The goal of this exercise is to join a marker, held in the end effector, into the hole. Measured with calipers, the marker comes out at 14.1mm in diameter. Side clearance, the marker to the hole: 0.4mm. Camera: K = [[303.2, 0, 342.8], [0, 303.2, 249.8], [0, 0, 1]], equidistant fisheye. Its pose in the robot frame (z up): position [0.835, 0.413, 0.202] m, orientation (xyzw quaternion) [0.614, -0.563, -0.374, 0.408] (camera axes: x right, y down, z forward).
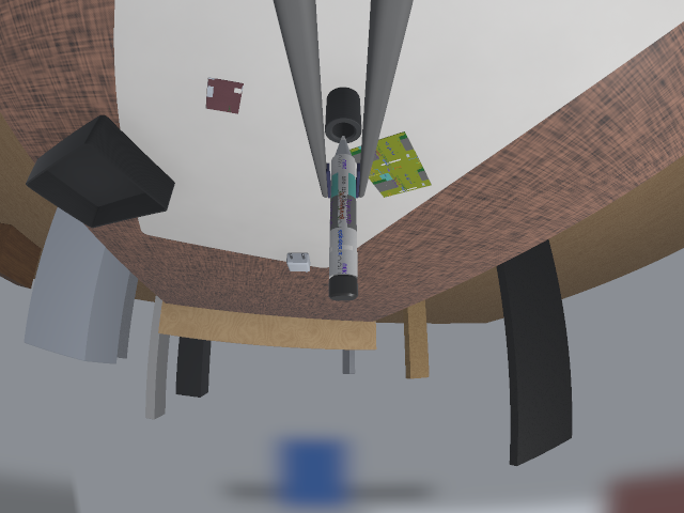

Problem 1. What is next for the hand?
Move the marker 3.6 mm away from the camera. Then push it straight in.

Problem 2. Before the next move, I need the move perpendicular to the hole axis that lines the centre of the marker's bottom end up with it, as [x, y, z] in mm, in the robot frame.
[-3.5, -0.4, 0.0]

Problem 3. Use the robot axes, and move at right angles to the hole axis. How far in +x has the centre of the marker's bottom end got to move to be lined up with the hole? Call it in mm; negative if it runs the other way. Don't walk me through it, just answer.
-3.5

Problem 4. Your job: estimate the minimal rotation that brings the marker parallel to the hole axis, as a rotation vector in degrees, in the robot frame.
[0, 1, 0]
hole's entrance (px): (343, 131)
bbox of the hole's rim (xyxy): [332, 123, 354, 139]
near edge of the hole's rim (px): (343, 123)
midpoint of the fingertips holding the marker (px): (343, 193)
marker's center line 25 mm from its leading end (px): (343, 167)
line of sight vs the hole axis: 45°
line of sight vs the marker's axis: 47°
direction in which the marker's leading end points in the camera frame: [0.00, -0.93, 0.37]
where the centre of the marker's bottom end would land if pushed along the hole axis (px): (343, 128)
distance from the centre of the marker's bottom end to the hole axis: 3.6 mm
